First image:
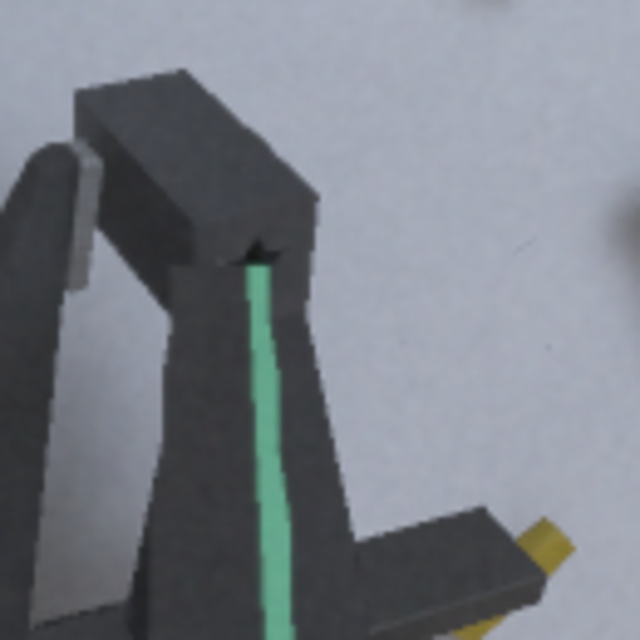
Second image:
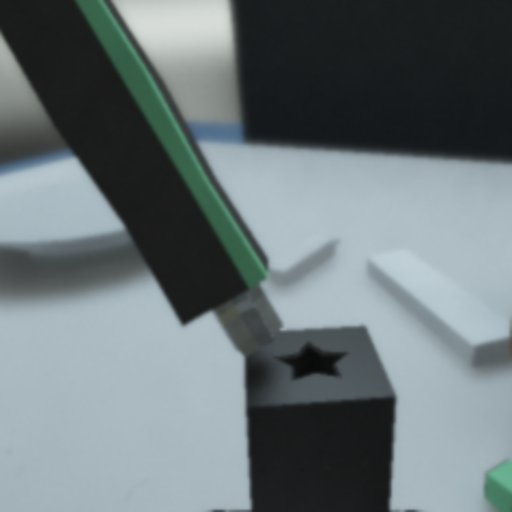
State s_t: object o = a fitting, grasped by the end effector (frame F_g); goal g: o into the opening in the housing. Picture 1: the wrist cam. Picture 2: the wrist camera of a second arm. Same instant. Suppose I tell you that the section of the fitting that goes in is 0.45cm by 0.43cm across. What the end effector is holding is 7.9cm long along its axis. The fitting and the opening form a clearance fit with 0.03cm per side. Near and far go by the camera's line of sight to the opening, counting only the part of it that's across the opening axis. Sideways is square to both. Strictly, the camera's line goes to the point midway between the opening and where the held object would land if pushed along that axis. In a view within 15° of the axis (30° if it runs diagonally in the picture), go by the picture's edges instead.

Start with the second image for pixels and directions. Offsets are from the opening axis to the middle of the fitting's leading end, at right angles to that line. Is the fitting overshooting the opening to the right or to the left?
left

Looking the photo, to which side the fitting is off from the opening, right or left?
Left

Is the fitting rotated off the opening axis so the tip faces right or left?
right

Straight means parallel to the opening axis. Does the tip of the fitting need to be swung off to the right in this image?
No.

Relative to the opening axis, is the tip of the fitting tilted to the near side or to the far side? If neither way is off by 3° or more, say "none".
near side

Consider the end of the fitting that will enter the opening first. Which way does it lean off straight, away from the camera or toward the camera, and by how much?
Toward the camera, 10°

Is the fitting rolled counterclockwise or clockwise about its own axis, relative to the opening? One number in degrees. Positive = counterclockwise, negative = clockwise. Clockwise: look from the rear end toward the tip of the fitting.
-1

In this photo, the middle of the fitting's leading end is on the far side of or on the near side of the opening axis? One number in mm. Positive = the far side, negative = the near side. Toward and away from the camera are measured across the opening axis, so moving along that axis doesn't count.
+0.5
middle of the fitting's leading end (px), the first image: (218, 284)
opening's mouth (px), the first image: (254, 269)
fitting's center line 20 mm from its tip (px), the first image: (219, 415)
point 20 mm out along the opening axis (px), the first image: (393, 419)
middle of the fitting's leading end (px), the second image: (260, 342)
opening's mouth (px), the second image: (312, 361)
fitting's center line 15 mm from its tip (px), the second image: (160, 179)
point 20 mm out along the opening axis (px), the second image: (311, 109)
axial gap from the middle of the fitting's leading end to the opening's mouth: 1.6 mm
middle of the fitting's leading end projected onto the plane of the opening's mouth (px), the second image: (261, 359)
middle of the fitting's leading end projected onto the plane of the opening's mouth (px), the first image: (209, 273)
